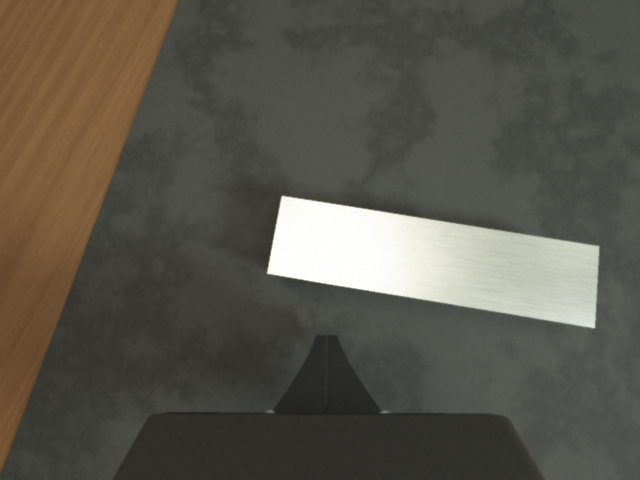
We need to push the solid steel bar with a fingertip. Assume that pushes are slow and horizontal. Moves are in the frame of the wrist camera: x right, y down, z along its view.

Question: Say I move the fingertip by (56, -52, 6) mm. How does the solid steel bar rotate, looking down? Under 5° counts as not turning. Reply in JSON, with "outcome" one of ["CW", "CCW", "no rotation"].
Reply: {"outcome": "CW"}

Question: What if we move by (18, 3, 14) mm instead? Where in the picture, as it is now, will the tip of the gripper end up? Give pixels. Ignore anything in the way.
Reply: (360, 340)
